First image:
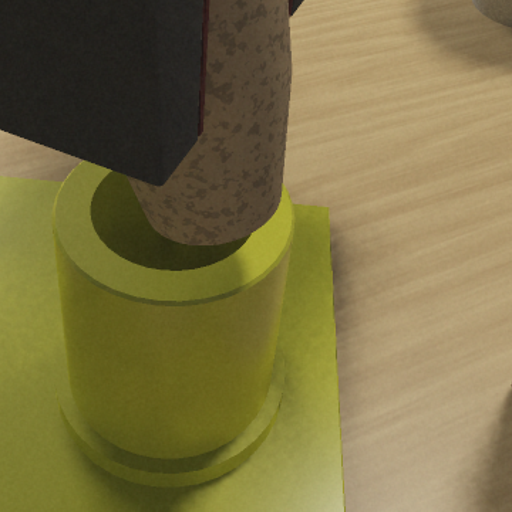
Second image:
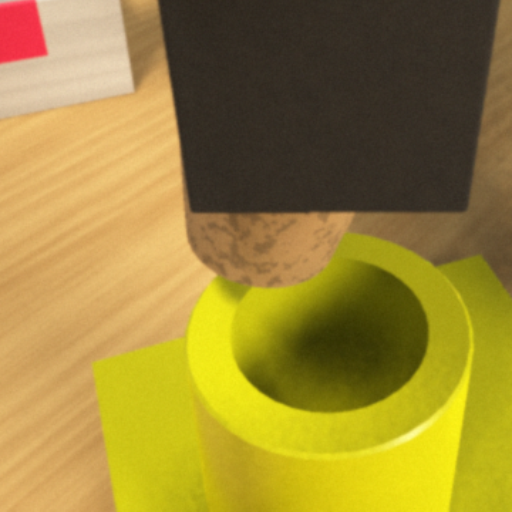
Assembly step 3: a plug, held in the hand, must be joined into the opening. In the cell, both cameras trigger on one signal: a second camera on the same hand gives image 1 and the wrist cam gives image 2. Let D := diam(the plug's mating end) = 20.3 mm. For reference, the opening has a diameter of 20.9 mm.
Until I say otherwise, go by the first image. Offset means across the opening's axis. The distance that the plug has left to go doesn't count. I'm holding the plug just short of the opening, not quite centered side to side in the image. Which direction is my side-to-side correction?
Leftward.
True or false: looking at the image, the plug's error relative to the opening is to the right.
True
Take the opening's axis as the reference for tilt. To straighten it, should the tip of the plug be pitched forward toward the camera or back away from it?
The tip should be pitched back away from the camera.
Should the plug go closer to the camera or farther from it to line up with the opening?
Farther
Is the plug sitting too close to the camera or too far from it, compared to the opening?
Too close
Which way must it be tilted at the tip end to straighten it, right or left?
left
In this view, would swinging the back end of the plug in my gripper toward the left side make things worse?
Yes
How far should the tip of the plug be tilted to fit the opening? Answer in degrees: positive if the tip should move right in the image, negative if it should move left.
-11°
